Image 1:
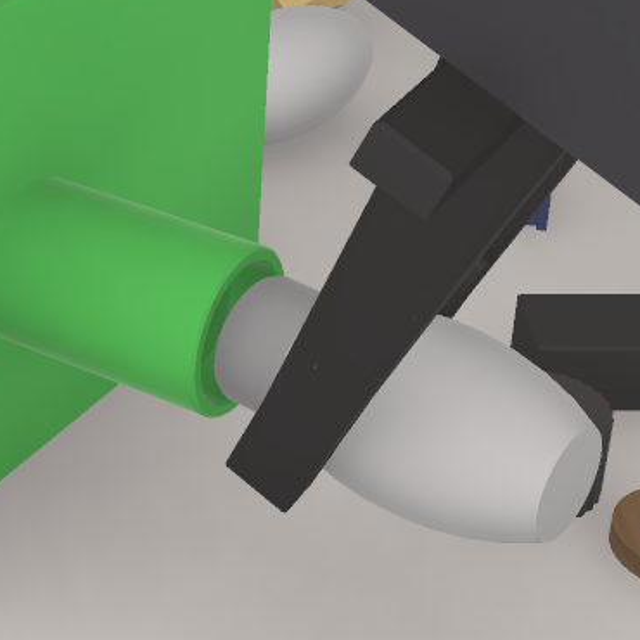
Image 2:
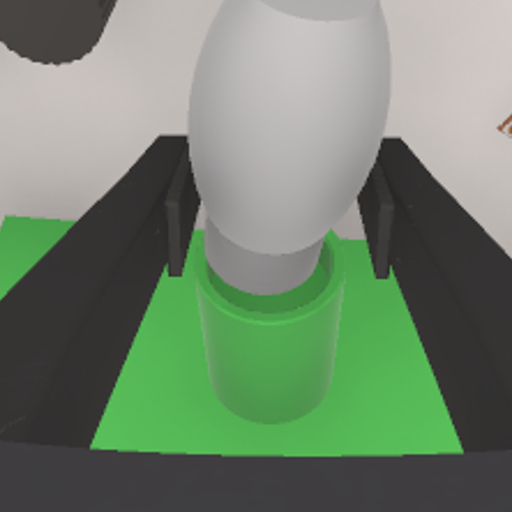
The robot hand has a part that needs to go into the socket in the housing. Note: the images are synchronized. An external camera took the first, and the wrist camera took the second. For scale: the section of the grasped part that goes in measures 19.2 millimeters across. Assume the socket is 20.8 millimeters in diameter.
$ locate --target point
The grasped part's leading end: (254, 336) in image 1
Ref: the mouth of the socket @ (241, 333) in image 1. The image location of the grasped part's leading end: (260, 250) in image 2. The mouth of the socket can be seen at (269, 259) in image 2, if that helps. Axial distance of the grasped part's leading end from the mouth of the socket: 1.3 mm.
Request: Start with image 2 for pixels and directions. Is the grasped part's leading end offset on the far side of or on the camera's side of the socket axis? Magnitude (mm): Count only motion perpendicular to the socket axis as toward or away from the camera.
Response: Far side, 1.0 mm
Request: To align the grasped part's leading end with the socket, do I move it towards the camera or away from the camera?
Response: Towards
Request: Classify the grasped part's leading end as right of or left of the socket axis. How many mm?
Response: Left, 1.4 mm
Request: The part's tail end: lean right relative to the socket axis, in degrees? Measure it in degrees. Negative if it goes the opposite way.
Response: +7.6
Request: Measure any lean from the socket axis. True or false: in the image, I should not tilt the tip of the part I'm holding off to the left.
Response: True
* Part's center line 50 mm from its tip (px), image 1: (562, 481)
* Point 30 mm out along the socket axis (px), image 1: (432, 401)
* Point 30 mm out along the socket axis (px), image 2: (268, 124)
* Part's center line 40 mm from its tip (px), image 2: (297, 56)
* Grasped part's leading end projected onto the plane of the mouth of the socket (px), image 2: (261, 254)
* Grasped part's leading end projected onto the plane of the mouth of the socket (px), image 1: (246, 333)
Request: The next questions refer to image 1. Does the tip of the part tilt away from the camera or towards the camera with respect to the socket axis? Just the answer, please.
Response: Away
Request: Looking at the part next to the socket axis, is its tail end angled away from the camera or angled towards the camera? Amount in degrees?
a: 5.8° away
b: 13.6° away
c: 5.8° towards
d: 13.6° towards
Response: c
